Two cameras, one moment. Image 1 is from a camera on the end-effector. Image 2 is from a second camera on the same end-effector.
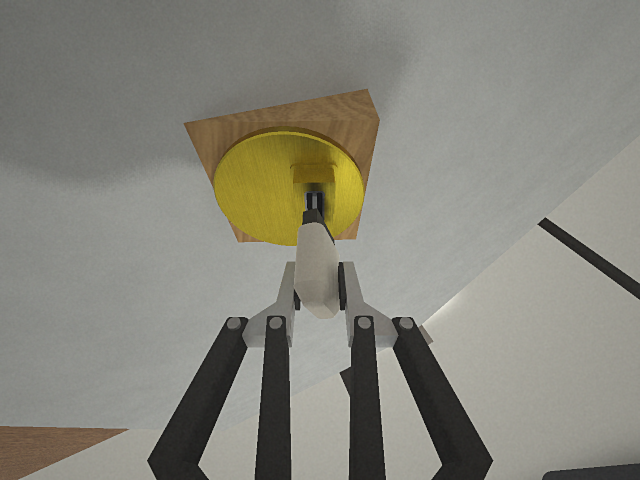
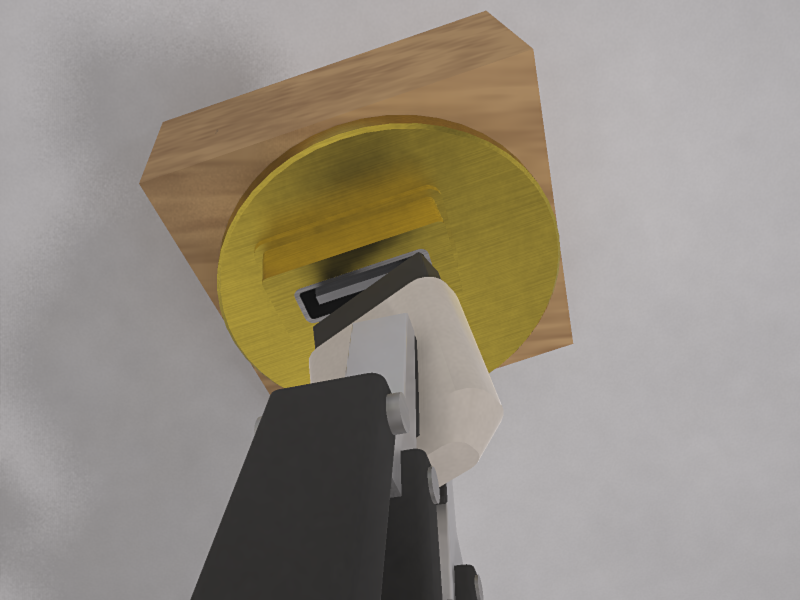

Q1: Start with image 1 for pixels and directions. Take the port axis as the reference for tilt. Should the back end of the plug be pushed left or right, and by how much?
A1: Right, 2°

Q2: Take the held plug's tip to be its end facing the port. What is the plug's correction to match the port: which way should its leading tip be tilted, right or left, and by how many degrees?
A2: Left, 2 degrees

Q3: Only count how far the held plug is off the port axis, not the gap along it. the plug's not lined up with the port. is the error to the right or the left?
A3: to the right

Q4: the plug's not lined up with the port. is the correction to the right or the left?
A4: to the left

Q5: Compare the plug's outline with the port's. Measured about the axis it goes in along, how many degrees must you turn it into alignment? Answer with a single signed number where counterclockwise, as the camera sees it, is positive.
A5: -21 degrees

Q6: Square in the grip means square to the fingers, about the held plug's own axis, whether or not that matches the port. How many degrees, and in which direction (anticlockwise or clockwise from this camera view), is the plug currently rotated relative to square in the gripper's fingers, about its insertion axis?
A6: 21°, anticlockwise

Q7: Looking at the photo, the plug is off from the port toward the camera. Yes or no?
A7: No

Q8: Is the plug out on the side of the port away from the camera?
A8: Yes

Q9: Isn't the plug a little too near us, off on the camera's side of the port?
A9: No
